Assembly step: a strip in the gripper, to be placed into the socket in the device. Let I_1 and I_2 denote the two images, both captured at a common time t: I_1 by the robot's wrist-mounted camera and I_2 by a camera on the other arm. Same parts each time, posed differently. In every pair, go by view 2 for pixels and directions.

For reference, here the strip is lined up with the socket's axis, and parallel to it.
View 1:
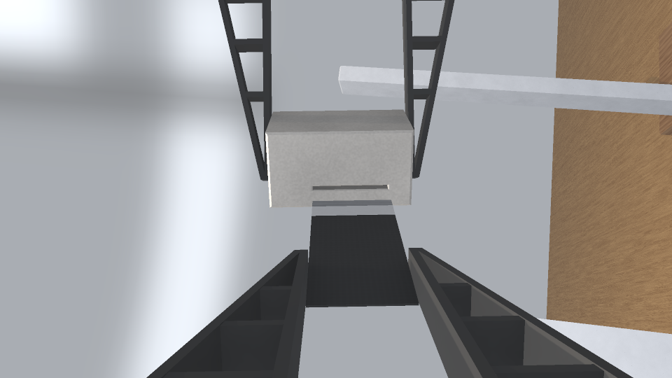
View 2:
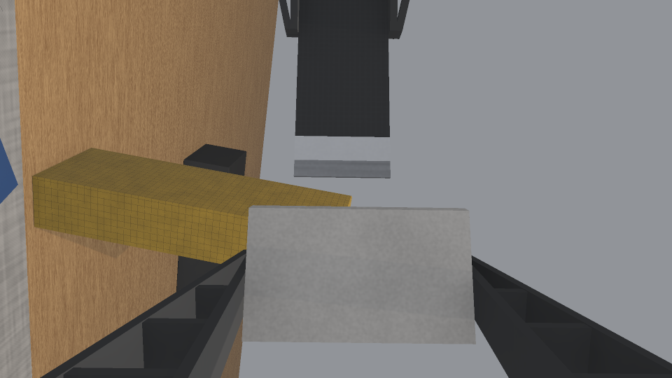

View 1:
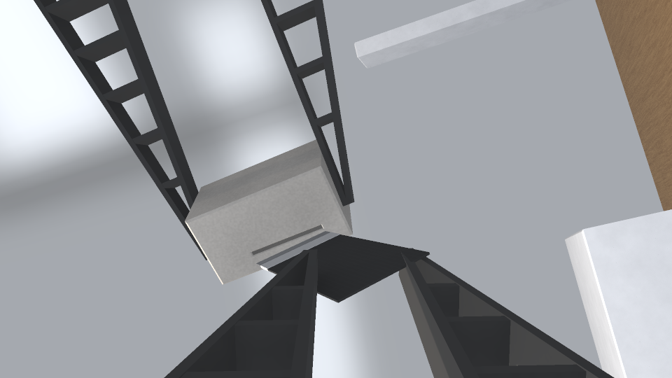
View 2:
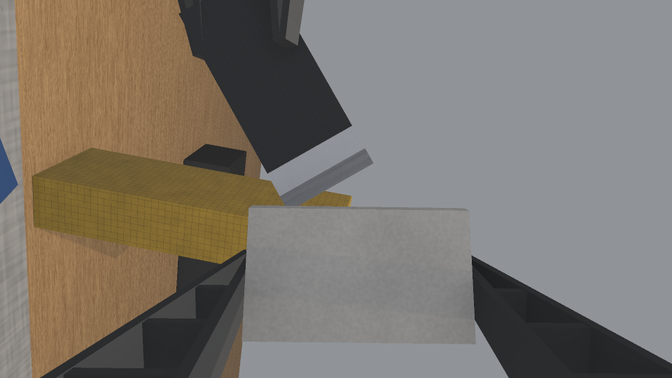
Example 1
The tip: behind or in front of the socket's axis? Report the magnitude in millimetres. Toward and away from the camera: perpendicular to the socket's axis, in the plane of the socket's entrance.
In front, 1 mm
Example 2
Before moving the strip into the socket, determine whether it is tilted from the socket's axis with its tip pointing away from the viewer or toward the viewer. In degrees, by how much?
Away, 11°
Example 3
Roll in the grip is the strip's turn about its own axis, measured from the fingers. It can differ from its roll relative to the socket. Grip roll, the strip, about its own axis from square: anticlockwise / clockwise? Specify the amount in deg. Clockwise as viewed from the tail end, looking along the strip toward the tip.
Anticlockwise, 20°
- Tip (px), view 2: (330, 187)
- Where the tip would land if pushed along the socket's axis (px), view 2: (330, 222)
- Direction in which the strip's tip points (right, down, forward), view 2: [0.49, 0.87, -0.05]

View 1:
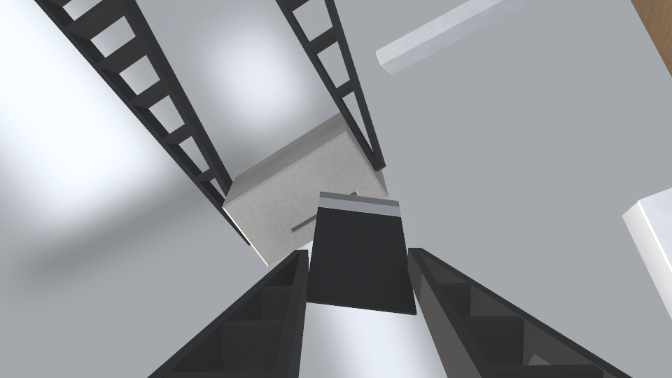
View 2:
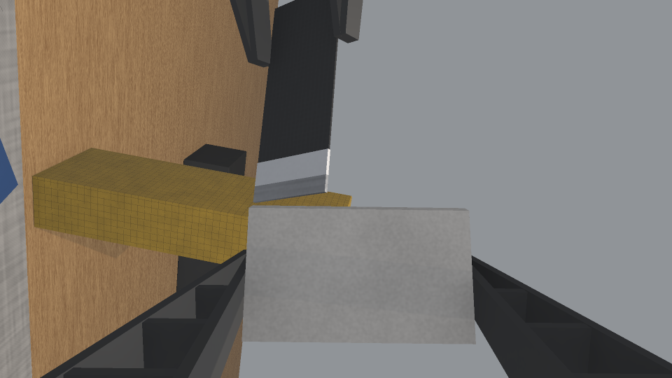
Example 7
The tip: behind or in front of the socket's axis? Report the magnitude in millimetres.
0 mm
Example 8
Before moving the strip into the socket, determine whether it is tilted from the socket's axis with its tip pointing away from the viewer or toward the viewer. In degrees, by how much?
0°
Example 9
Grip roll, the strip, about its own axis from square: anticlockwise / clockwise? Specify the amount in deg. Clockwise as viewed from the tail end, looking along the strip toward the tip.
Clockwise, 8°
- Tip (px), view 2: (288, 197)
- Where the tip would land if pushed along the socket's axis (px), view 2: (287, 222)
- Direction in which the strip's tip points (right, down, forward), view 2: [-0.07, 0.96, -0.27]

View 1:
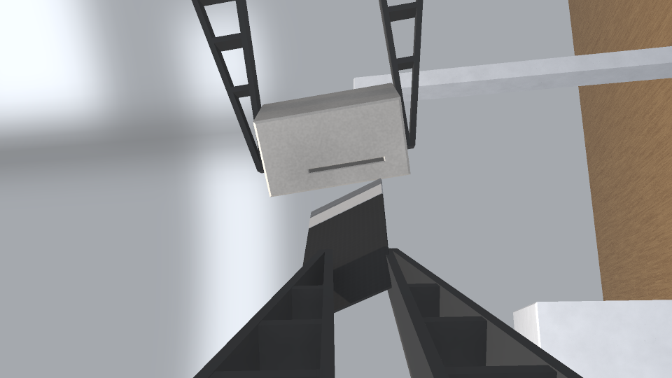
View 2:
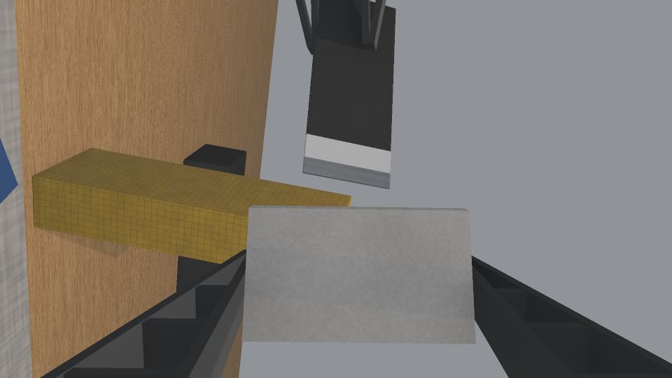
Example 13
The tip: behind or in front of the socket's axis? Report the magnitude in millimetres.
Behind, 6 mm
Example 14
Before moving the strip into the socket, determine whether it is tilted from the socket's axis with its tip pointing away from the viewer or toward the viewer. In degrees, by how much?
Toward, 4°
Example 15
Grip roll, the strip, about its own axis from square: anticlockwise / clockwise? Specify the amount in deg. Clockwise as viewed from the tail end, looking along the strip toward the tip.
Anticlockwise, 28°
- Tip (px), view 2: (347, 180)
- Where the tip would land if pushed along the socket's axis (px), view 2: (346, 228)
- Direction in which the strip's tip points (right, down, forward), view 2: [-0.06, 0.94, -0.33]

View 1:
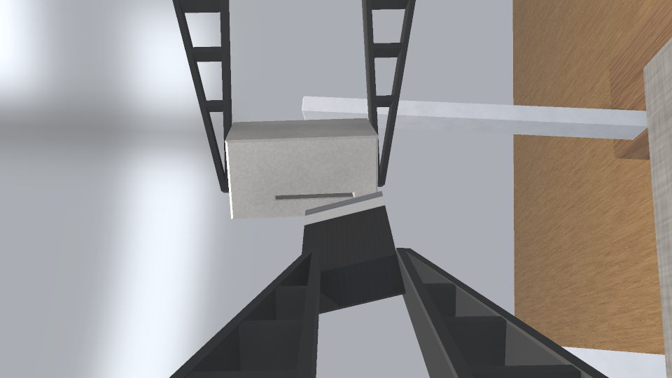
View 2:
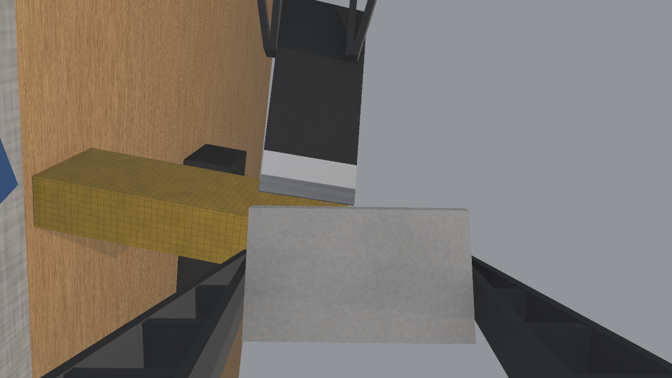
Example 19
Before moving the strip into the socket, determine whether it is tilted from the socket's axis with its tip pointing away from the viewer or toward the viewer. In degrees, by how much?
Toward, 3°
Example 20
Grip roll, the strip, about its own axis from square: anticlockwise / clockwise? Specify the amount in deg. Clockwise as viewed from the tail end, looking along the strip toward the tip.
Anticlockwise, 14°
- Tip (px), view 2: (307, 198)
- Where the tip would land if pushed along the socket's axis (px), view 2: (306, 223)
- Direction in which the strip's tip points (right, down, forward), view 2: [-0.08, 0.95, -0.31]

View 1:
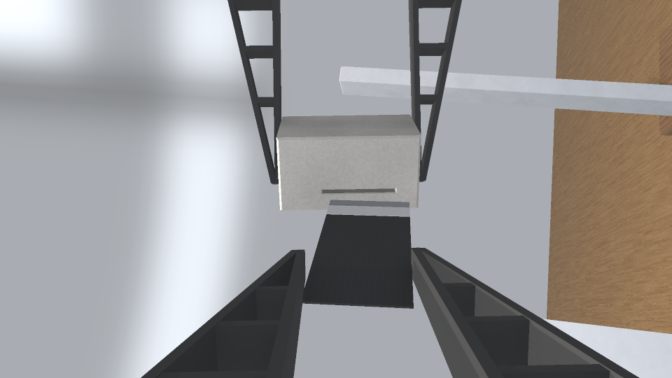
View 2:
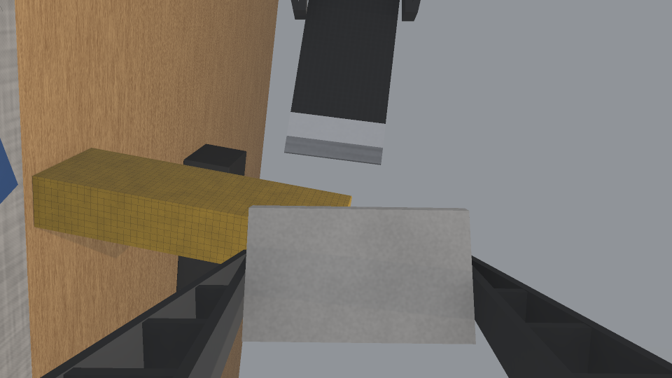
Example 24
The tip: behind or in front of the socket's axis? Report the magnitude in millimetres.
In front, 3 mm
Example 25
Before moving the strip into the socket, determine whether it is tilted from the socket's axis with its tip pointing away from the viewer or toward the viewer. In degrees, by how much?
0°
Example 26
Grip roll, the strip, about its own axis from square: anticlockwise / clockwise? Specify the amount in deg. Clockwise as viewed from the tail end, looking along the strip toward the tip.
0°
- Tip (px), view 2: (332, 158)
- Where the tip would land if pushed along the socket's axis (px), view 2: (331, 221)
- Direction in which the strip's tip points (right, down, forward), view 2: [-0.13, 0.96, -0.25]
